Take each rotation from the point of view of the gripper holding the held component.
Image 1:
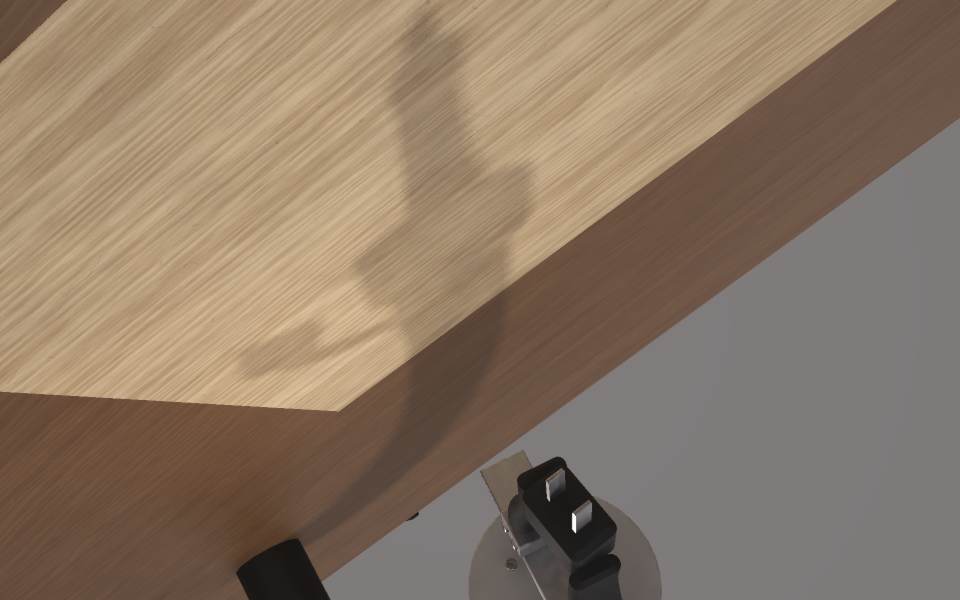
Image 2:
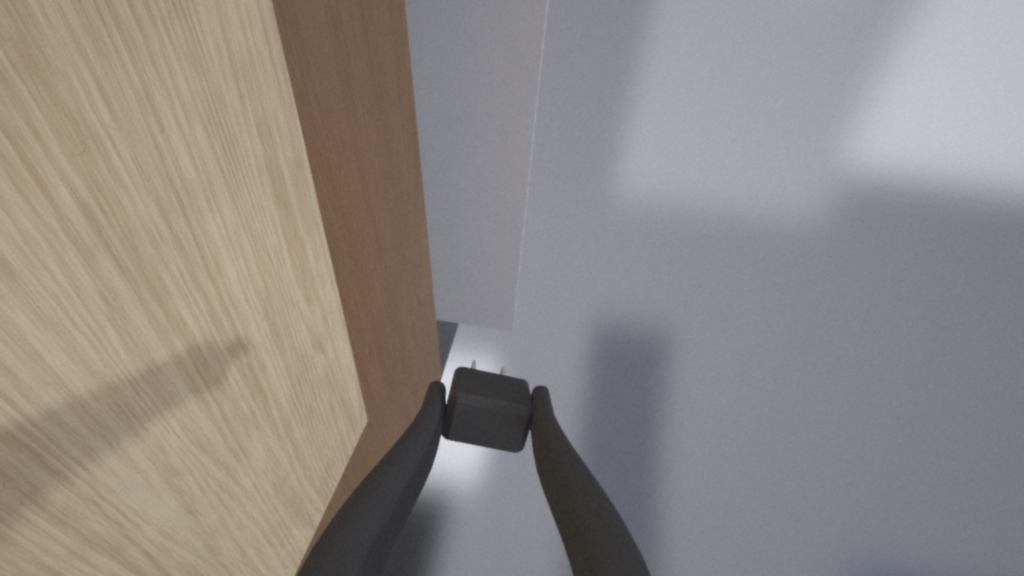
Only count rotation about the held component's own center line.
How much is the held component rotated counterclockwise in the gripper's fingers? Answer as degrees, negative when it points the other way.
-11
